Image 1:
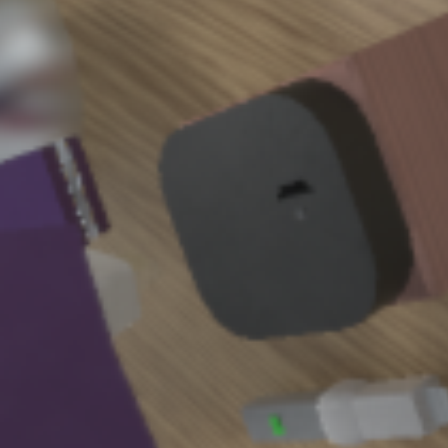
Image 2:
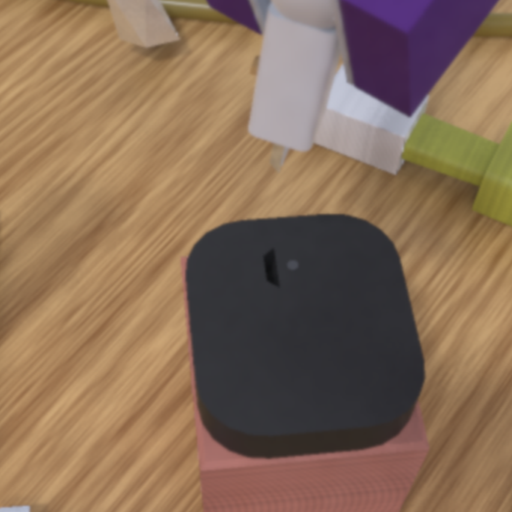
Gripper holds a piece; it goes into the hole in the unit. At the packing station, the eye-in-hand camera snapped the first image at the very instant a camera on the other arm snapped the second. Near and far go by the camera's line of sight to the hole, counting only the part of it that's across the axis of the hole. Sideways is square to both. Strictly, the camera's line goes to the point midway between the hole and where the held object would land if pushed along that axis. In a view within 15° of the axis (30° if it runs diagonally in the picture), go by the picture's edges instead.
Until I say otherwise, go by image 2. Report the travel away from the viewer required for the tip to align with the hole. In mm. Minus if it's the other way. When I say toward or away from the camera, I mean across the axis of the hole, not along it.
1
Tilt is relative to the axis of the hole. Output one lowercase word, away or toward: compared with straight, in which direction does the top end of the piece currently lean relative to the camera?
away
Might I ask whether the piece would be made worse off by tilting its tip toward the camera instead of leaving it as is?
Yes
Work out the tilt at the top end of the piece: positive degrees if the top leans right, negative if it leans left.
+6°
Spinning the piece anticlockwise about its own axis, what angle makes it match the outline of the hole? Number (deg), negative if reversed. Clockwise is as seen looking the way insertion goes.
24
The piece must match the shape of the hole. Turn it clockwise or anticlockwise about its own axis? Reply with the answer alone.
Anticlockwise
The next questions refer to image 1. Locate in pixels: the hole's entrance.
(293, 189)
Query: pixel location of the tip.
(142, 261)
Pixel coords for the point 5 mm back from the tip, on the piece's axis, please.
(116, 277)
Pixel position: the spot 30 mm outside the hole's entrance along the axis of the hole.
(144, 261)
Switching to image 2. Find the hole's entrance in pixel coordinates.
(270, 268)
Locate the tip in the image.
(280, 153)
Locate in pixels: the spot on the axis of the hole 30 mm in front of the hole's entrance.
(279, 144)
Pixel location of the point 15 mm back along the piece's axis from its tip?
(298, 67)
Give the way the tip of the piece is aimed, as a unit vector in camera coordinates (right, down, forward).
[-0.14, 0.51, 0.85]
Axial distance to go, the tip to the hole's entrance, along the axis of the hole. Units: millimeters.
29 mm
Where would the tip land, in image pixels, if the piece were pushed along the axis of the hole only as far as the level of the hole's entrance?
(272, 273)
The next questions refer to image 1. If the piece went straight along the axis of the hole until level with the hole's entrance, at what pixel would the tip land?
(287, 191)
